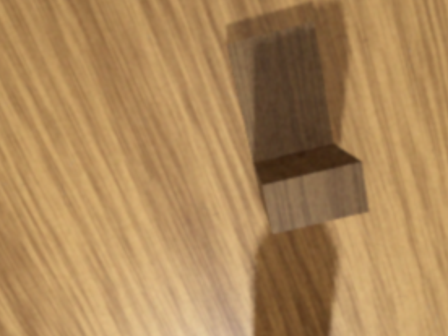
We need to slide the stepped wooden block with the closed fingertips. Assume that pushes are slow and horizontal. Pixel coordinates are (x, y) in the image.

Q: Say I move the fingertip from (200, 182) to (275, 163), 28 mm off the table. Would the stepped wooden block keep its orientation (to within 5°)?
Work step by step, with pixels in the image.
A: In the image, it goes mostly right.
The center of mass is at (297, 158).
The push's line passes through the center of mass.
Pushing right, through the center of mass, slides it with almost no turn.
Answer: Yes.
